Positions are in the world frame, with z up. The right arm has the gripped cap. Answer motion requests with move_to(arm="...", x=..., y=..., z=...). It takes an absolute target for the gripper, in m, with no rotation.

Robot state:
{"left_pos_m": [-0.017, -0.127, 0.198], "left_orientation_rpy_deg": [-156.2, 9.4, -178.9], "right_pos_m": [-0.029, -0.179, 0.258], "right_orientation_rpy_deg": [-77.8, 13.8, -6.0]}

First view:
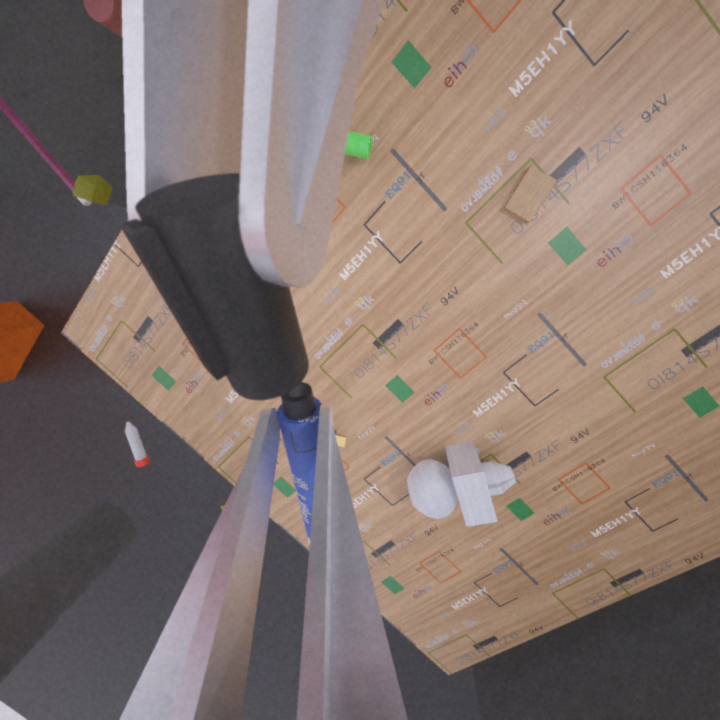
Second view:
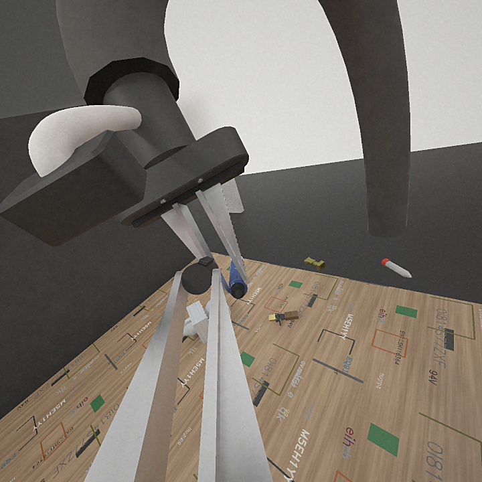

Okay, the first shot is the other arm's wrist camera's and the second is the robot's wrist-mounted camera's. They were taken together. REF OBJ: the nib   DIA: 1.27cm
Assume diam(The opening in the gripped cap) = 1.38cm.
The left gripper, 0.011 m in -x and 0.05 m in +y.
move_to(arm="left", x=-0.028, y=-0.077, z=0.198)
